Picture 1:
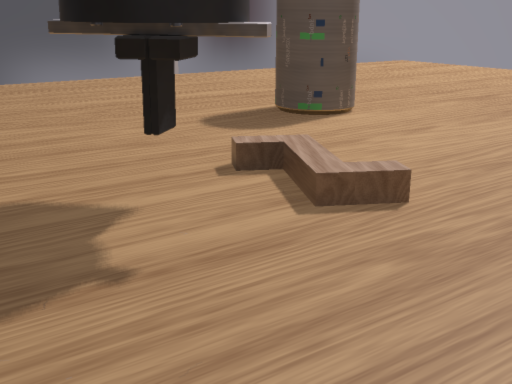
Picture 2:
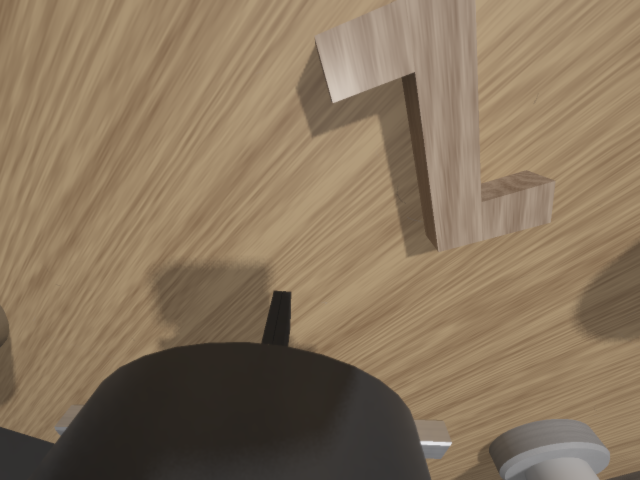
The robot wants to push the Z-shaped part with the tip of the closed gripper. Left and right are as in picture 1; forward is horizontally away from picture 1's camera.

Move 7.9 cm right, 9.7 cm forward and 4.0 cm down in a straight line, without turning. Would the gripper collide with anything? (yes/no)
yes
